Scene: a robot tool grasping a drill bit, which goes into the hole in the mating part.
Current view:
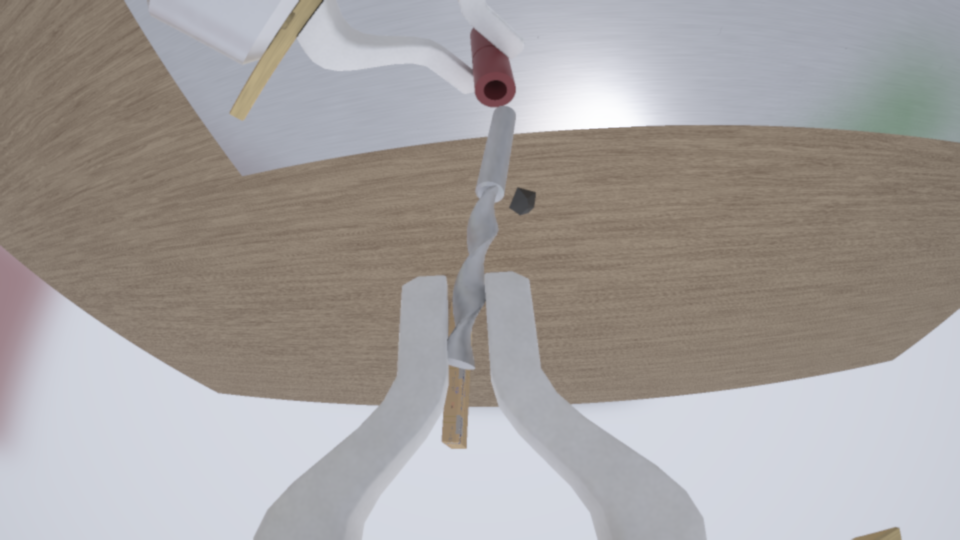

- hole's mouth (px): (495, 90)
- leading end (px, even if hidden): (504, 114)
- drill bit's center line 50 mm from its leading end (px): (475, 264)
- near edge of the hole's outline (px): (493, 80)
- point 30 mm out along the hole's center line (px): (505, 152)
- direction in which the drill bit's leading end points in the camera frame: [0.14, -0.79, 0.60]
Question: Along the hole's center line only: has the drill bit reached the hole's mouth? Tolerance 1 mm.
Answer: no
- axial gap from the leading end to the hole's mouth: 13.6 mm
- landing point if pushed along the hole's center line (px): (500, 89)
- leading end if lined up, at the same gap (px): (499, 115)
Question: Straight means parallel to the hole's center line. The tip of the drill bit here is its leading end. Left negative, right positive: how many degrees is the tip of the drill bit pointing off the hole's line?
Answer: 11°
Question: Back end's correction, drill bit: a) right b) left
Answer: a
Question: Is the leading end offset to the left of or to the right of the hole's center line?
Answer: right
